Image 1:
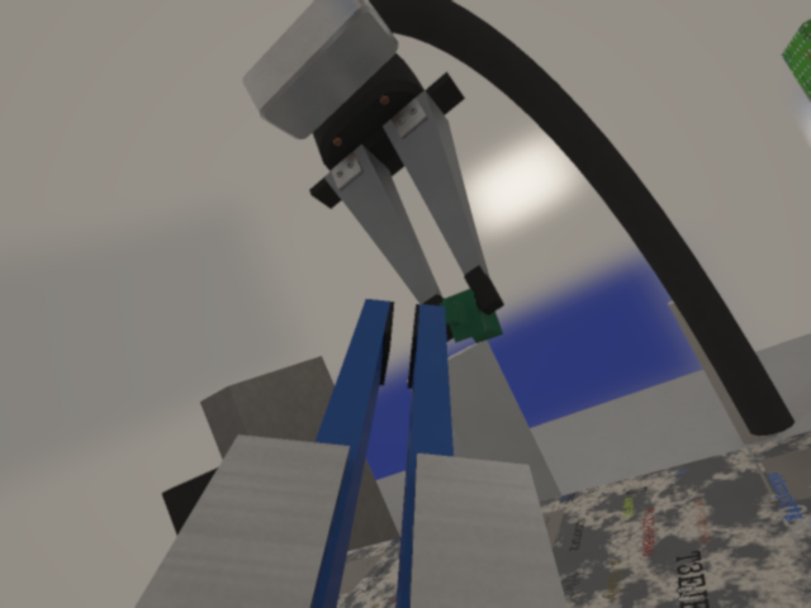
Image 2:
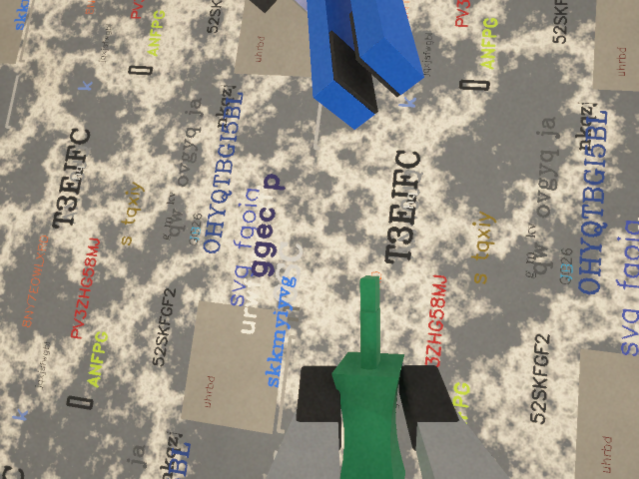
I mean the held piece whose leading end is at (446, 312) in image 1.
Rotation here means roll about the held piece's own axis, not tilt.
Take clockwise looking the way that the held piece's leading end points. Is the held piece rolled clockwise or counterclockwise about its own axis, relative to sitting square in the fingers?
counterclockwise
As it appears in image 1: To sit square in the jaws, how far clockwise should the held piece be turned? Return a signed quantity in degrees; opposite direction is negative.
-13
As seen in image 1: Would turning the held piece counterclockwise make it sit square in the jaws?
yes
